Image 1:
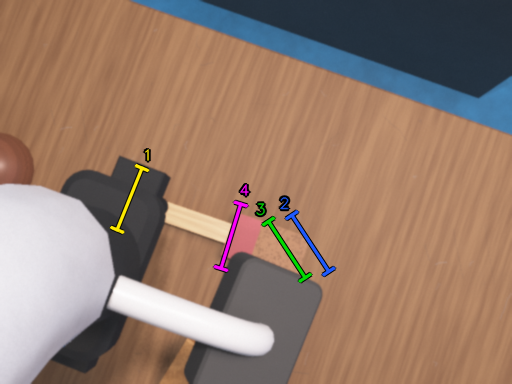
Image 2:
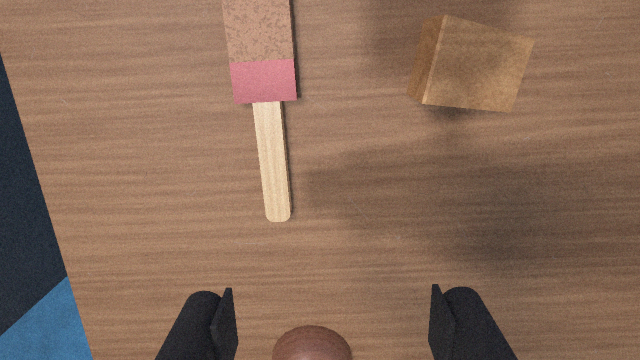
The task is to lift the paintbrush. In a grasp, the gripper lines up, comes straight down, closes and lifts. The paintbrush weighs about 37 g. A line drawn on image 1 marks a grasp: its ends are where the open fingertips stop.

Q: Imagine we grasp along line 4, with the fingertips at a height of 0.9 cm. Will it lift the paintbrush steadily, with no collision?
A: Yes
